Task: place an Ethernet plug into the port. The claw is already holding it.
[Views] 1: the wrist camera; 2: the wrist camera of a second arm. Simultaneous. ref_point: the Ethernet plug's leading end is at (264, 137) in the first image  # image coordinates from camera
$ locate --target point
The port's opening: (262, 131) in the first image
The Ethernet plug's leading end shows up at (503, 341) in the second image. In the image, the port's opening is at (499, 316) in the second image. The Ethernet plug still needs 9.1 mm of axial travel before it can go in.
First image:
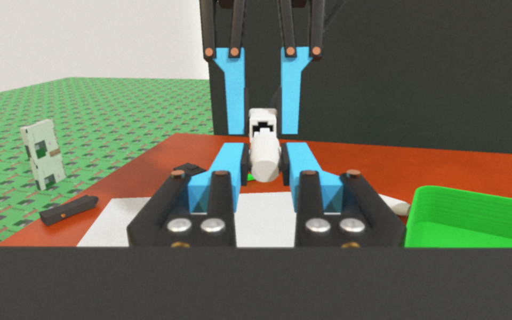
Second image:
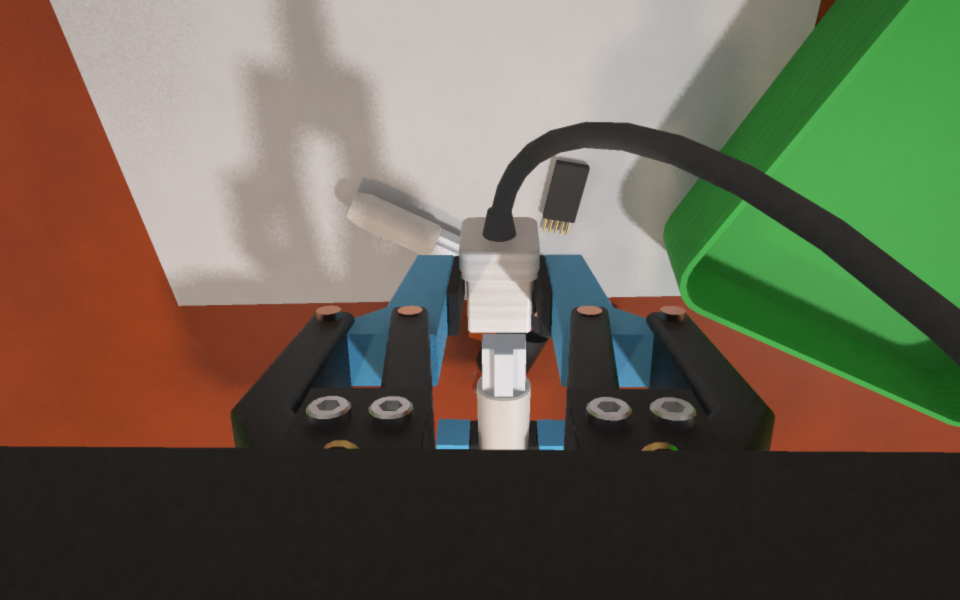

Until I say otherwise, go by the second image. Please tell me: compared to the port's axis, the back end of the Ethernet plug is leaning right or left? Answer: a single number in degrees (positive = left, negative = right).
0
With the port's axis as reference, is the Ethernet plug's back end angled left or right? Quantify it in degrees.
0 deg
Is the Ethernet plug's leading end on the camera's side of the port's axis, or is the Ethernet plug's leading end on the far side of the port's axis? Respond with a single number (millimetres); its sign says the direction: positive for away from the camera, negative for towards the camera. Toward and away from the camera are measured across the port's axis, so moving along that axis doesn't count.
1
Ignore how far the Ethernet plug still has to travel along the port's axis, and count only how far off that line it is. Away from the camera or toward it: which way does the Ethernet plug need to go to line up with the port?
toward
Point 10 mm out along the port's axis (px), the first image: (262, 135)
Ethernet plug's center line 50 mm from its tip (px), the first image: (265, 168)
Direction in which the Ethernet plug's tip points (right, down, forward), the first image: [0.02, -0.33, 0.95]
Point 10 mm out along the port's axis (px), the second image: (499, 346)
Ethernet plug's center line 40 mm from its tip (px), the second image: (503, 446)
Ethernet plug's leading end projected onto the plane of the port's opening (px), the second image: (504, 313)
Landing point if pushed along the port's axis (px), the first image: (264, 133)
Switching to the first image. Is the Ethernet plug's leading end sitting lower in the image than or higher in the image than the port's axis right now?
Lower
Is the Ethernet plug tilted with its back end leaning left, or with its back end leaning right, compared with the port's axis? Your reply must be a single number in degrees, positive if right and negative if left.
0
